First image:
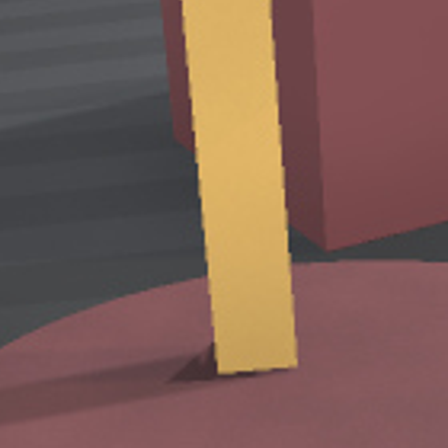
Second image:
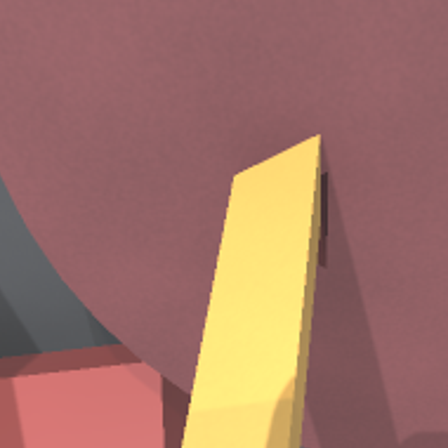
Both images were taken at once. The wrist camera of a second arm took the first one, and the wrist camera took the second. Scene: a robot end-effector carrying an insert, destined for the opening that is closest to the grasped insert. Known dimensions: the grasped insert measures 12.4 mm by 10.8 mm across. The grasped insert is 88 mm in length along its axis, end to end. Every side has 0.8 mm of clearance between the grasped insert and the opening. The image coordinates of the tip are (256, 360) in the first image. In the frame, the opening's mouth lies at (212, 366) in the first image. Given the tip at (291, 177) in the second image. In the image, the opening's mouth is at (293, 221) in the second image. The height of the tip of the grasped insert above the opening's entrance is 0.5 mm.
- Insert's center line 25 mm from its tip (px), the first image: (243, 212)
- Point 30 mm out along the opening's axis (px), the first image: (196, 192)
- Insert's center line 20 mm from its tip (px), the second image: (278, 282)
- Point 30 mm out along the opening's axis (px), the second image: (286, 387)
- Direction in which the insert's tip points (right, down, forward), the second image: [0.05, -0.76, 0.65]
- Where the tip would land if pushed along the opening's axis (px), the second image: (291, 175)
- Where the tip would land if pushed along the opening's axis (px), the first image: (256, 363)

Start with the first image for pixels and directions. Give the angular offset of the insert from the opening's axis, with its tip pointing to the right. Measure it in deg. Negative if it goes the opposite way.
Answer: 0

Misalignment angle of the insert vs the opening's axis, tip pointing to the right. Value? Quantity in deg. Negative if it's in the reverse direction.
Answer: 0

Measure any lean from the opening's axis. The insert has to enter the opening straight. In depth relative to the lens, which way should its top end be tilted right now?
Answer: Toward the lens

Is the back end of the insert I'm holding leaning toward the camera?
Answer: No.

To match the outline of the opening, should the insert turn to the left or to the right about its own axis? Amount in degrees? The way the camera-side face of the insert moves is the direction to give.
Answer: 1° left

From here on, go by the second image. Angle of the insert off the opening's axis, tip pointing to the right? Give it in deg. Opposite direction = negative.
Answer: 3
